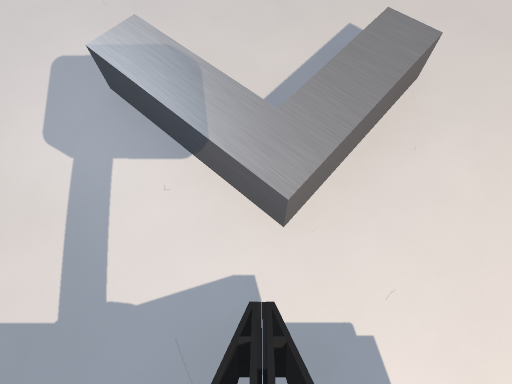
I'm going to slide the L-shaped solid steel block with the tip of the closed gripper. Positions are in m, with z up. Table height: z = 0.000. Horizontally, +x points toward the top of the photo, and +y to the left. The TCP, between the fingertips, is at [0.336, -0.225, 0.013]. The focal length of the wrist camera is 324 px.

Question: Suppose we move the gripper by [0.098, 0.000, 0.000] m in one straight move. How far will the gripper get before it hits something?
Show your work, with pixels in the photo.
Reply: Path of the gripper's tip: [261, 313] to [260, 98]
Height above the table: 0.013 m to 0.013 m
After 0.039 m, a finger hits the L-shaped solid steel block at [271, 199].
Answer: About 0.039 m

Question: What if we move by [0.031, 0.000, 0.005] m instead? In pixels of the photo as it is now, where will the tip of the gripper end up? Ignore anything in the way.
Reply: [261, 224]

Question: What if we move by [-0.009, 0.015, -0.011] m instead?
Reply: [221, 342]
